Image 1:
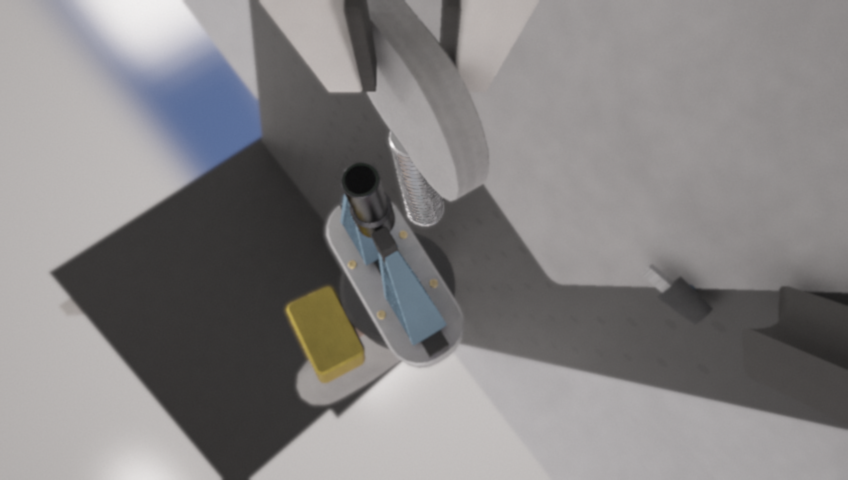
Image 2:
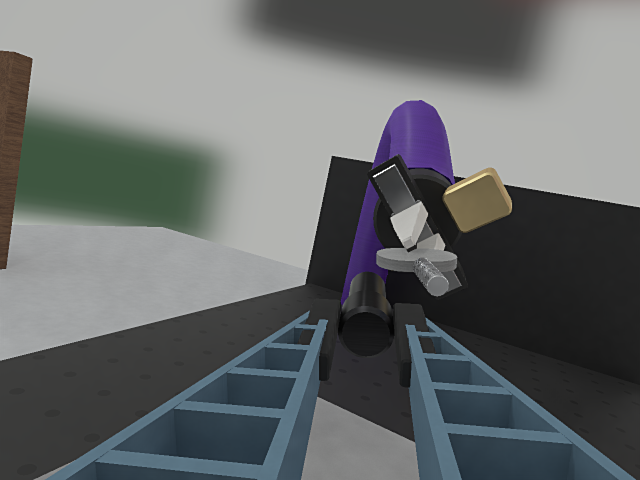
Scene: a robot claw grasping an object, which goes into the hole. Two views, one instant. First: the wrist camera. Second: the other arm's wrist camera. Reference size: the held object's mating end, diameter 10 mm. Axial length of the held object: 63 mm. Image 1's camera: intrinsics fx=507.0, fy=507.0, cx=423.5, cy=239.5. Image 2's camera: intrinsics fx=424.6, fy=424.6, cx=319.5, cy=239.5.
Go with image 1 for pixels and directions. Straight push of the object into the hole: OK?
Not yet. Tilt the object's tail end 6° toward the viewer, pivoting on its tip. Move the object 16.0 mm to the left and 27.4 mm away from the viewer. Then guide it straight in.
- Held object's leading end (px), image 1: [425, 209]
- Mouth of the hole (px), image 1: [360, 179]
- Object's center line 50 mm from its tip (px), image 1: [403, 77]
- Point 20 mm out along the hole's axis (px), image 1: [349, 151]
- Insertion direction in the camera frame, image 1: [0.04, 0.30, 0.95]
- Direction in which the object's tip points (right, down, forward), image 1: [0.08, 0.39, 0.92]
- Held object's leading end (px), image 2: [437, 286]
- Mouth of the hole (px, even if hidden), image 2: [367, 288]
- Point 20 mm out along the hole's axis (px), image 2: [368, 272]
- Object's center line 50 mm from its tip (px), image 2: [415, 258]
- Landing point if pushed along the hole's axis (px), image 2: [449, 312]
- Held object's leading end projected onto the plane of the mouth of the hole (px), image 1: [428, 243]
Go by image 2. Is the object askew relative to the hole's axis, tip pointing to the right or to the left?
Right
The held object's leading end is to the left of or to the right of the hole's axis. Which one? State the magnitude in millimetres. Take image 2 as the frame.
Right, 27.6 mm
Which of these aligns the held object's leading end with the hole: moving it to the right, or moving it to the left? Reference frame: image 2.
Left
